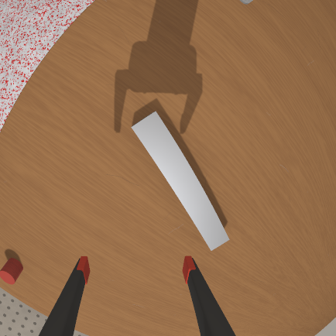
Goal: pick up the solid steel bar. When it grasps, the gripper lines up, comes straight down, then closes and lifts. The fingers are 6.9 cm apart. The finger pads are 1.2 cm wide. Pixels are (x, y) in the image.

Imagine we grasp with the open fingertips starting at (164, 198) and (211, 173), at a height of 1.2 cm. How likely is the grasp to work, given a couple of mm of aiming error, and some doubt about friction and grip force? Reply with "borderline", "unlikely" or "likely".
likely
